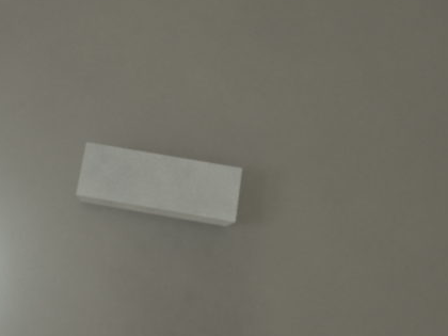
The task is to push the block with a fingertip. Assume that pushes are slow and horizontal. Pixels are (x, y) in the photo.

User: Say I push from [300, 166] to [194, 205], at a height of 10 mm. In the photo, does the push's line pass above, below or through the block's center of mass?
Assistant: Below it

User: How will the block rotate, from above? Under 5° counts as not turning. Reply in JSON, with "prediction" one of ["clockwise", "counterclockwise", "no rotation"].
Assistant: {"prediction": "clockwise"}
